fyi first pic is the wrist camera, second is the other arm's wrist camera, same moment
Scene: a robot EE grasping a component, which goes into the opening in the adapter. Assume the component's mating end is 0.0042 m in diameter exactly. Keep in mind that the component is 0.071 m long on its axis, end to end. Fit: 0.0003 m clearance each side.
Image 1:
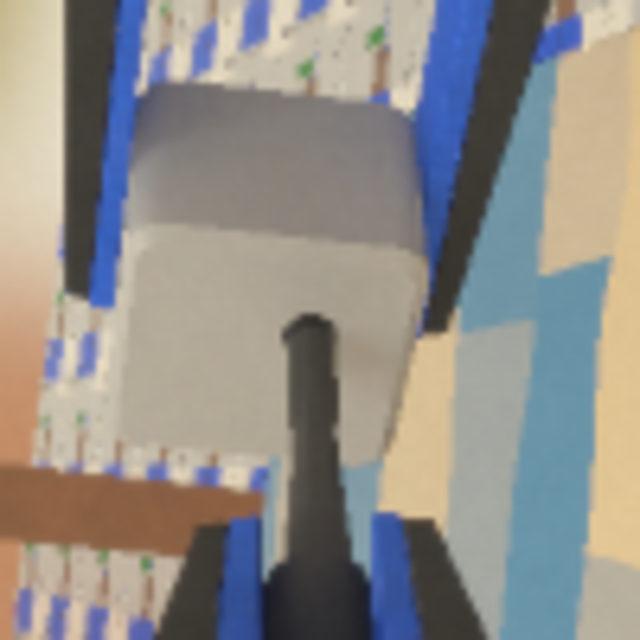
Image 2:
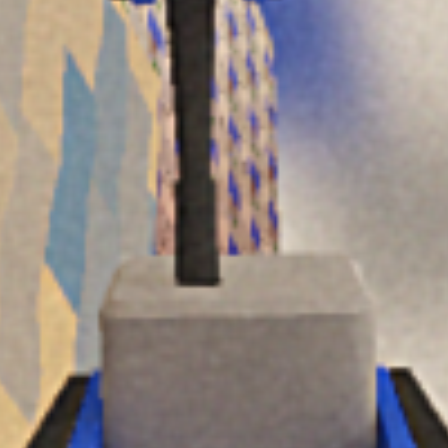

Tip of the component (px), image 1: [311, 345]
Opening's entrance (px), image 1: [310, 336]
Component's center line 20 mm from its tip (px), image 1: [315, 511]
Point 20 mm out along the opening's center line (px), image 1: [314, 501]
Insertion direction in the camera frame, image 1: [-0.02, -0.59, 0.81]
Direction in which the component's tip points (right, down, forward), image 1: [-0.02, -0.59, 0.81]
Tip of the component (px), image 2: [197, 279]
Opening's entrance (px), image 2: [199, 282]
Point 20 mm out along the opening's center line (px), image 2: [194, 73]
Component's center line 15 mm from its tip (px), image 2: [193, 124]
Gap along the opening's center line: 0.1 mm
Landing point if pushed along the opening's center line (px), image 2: [197, 280]
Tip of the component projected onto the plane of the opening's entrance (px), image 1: [311, 344]

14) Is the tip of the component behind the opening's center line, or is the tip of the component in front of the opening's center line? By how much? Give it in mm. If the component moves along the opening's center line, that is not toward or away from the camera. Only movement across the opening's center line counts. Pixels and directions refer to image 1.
0.9 mm behind

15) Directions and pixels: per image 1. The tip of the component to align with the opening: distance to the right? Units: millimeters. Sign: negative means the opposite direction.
0.0
